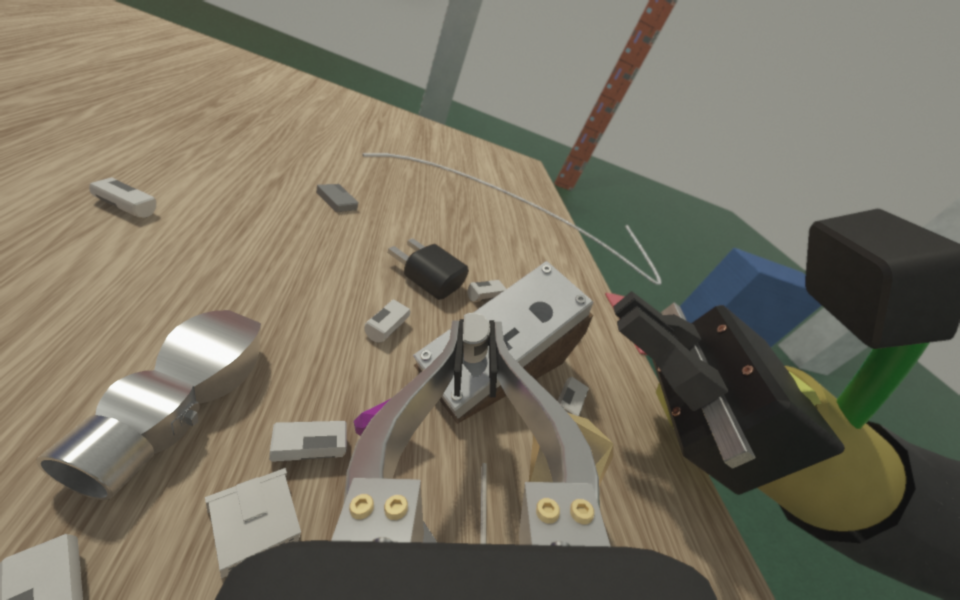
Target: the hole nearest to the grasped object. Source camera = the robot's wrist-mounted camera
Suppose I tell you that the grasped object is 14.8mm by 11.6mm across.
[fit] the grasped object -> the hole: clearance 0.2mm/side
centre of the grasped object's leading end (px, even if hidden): [473, 349]
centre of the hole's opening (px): [472, 363]
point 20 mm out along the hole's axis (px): [470, 347]
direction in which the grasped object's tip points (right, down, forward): [-0.02, 0.45, 0.89]
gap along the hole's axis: 14 mm
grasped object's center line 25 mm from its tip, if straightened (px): [469, 326]
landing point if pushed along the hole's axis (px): [474, 360]
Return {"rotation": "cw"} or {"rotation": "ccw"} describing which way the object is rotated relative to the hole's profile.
{"rotation": "cw"}
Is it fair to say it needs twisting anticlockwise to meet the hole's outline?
Yes
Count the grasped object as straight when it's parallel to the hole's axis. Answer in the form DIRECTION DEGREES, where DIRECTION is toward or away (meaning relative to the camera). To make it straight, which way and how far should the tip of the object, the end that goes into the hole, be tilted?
toward 5
